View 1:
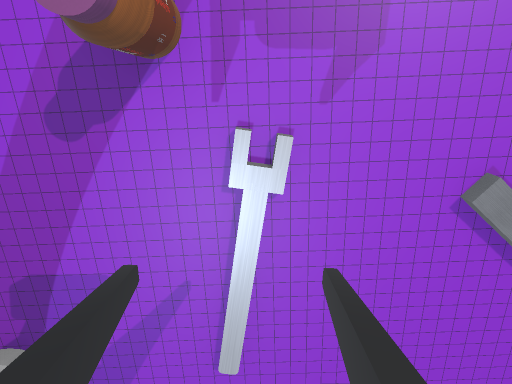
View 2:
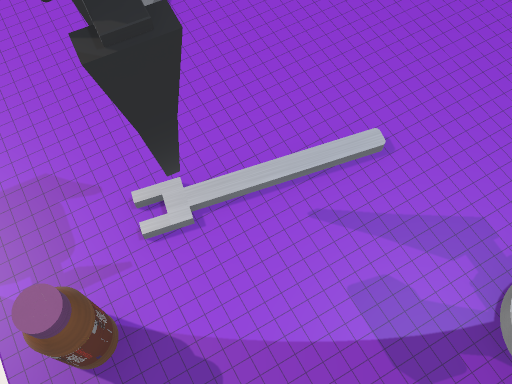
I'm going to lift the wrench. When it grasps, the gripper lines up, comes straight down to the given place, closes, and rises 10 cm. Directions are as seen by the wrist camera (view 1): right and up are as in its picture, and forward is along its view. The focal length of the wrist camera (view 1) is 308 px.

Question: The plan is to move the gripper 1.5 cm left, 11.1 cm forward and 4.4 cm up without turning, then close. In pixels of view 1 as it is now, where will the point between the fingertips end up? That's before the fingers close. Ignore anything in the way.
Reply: [222, 169]

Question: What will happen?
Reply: A finger hits the wrench on the way in.

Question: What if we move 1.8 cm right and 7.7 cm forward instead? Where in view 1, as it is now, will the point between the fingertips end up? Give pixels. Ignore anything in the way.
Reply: [272, 239]

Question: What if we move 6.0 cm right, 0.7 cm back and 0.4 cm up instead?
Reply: [417, 266]
